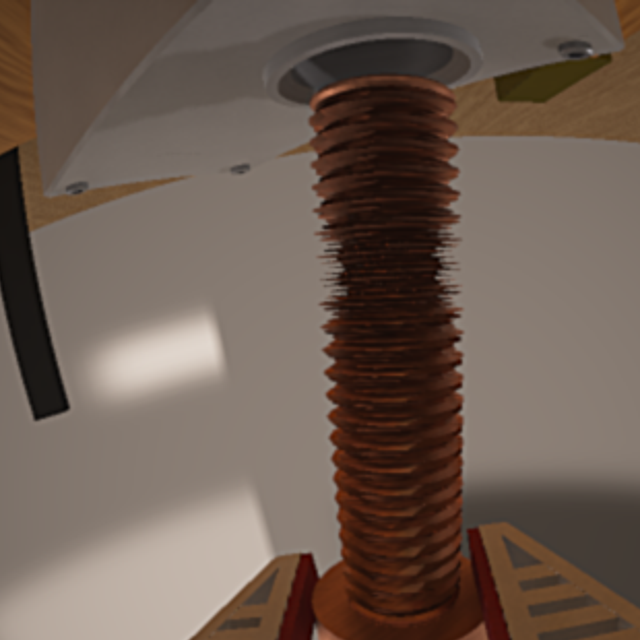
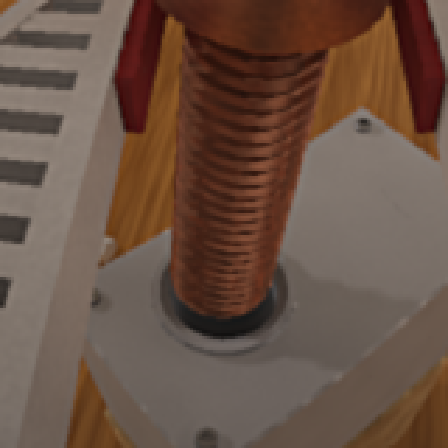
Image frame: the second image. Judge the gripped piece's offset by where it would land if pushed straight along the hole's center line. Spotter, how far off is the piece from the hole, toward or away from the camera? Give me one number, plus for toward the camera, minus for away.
-1 mm

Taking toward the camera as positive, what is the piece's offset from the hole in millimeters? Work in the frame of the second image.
-1 mm

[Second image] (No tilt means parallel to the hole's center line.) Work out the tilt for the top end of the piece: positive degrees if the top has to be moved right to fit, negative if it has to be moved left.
-5.4°

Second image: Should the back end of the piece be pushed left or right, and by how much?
Left, 5.4°
